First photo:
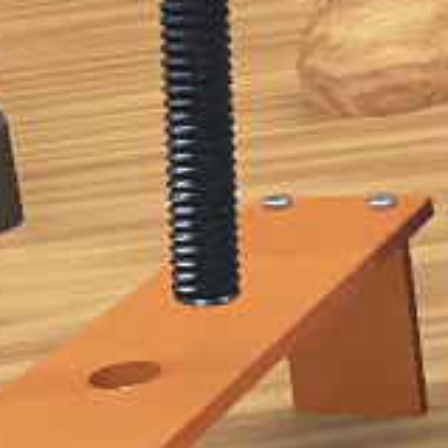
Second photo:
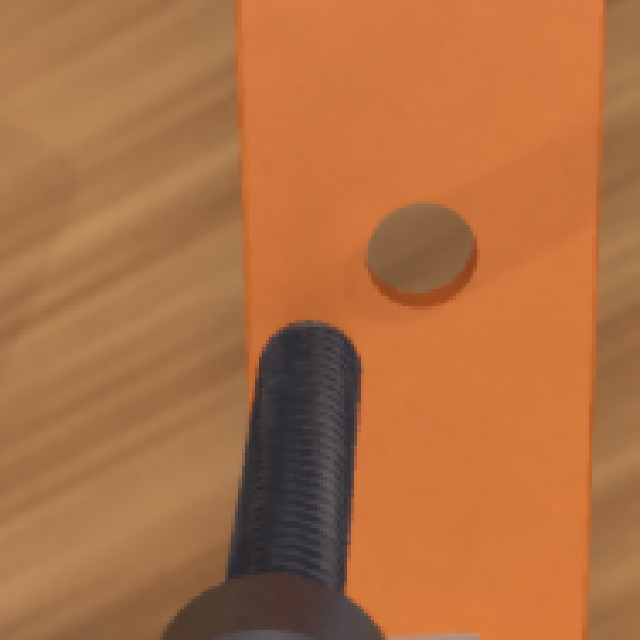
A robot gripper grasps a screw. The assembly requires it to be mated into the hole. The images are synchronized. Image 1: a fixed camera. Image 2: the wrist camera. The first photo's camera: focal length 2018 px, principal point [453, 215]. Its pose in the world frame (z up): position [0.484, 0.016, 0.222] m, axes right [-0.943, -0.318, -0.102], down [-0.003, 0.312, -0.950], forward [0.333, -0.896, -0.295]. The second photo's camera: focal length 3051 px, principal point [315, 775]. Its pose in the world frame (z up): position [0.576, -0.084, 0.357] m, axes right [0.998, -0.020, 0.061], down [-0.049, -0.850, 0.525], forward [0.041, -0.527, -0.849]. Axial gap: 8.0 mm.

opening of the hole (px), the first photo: [125, 375]
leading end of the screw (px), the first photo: [206, 295]
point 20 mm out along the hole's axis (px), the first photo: [98, 210]
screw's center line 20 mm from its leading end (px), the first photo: [199, 128]
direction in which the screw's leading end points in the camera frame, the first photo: [0.00, 0.95, 0.32]
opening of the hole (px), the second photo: [421, 255]
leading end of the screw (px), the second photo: [310, 366]
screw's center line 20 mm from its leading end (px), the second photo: [296, 487]
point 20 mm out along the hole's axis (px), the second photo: [447, 363]
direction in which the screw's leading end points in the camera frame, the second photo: [0.05, -0.53, 0.85]
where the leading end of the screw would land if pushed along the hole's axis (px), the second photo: [304, 323]
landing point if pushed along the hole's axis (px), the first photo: [216, 360]

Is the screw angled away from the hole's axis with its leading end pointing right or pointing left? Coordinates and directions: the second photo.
right

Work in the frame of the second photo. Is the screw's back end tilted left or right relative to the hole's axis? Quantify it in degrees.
6° left

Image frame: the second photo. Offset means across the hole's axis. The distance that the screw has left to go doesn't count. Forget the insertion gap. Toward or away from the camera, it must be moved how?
Toward the camera

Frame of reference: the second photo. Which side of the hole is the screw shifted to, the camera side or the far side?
The far side, 4 mm.

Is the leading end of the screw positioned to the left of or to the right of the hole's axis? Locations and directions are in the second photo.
left

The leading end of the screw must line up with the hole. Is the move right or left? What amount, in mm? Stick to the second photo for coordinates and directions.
10 mm right
